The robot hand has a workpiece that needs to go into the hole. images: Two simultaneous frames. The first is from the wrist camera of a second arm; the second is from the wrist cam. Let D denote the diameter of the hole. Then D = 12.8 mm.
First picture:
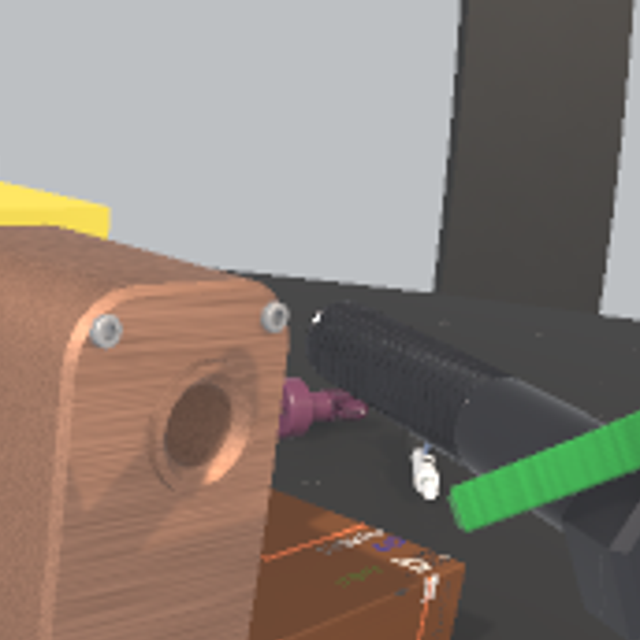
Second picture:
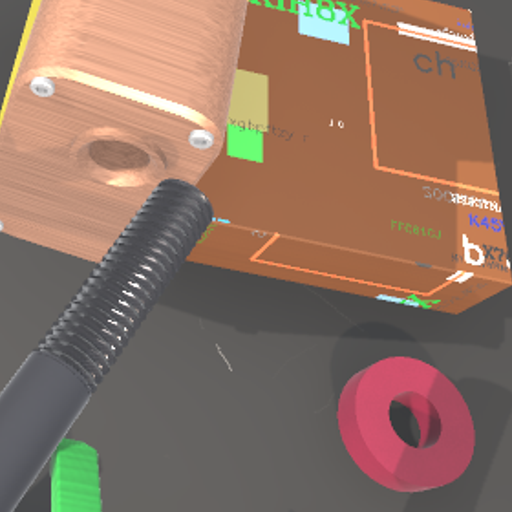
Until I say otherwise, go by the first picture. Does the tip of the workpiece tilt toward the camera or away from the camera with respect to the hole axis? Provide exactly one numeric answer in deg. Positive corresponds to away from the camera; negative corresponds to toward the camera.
20

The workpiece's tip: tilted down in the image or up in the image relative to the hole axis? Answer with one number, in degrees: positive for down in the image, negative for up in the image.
-6

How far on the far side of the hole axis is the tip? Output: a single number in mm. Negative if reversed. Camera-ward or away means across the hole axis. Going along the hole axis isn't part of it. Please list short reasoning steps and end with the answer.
The first picture: tip at [341, 340], hole at [208, 429]
The second picture: tip at [185, 201], hole at [116, 164]
Let g be the gap along the axis, d the offset away from the first picture's camera, and s the offset downward in the first picture
s ≈ -18.4 mm
In the first picture it looks 12.4 mm out along the axis: 0.72 g + 0.69 d + 0.05 s = 12.4
In the second picture it looks 13.7 mm across the axis (right is positive): 0.89 d - 0.46 s = 13.7
Solving: g = 12.9 mm, d = 5.9 mm
=> 5.9

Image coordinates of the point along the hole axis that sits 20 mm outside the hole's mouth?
[307, 472]

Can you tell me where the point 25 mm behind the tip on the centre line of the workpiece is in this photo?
[429, 388]

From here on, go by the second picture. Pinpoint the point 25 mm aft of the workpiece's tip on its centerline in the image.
[113, 302]

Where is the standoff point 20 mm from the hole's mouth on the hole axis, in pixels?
[95, 249]

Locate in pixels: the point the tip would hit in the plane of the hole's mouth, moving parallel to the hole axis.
[196, 143]

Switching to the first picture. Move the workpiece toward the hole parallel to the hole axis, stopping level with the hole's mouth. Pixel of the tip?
[277, 319]

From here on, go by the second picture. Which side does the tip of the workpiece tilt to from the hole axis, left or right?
Right

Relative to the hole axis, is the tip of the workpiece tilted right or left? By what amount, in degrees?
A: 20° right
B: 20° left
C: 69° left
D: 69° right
A
